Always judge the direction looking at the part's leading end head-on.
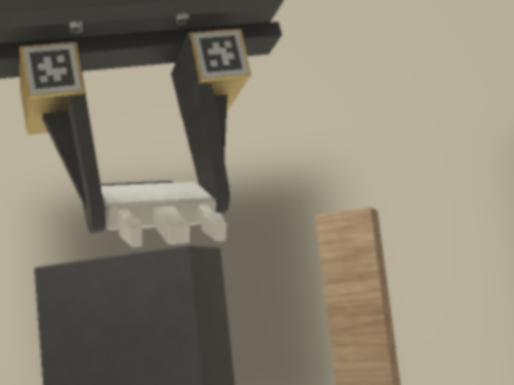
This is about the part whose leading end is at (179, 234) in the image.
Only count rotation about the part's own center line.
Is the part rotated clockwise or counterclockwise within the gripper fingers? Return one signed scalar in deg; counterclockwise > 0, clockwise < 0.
-4.8
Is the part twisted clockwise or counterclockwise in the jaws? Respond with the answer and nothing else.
Clockwise
